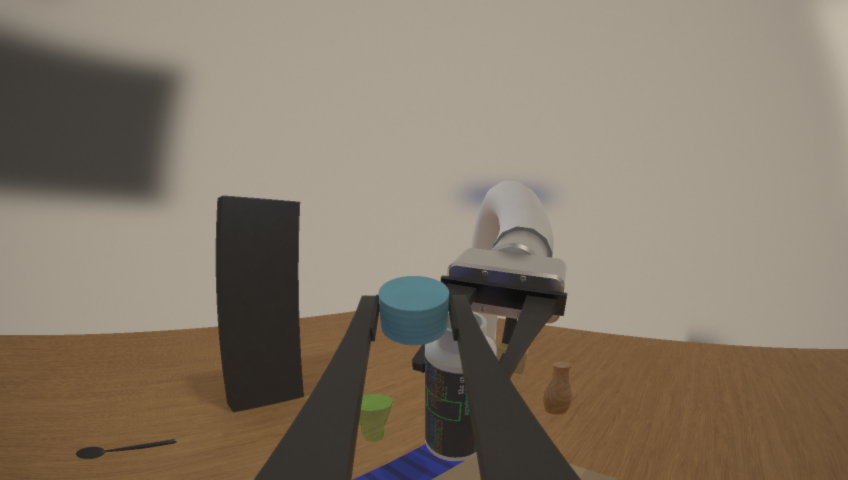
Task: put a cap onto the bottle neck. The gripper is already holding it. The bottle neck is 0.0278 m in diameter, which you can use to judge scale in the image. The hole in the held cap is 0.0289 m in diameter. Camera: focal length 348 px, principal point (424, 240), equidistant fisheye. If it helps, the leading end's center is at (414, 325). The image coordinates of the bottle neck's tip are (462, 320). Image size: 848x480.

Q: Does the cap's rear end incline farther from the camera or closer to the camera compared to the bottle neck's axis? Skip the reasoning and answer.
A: Closer
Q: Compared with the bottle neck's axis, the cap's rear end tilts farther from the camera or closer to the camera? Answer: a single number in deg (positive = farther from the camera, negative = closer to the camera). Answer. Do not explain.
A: -5
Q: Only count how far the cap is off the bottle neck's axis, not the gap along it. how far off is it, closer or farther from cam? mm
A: closer, 15.4 mm
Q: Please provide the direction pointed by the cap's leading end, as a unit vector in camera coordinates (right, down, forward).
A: [-0.01, 0.93, 0.36]
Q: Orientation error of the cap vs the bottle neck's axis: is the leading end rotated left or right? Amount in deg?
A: 1° left
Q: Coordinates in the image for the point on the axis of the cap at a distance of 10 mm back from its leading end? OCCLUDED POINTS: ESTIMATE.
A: (413, 308)
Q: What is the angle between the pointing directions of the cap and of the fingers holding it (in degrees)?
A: 90
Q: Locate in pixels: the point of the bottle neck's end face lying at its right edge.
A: (486, 320)
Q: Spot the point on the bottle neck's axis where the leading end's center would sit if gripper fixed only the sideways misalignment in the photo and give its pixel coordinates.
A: (462, 311)
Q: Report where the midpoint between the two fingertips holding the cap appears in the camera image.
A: (413, 300)
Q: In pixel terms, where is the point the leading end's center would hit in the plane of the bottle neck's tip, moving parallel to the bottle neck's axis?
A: (414, 334)
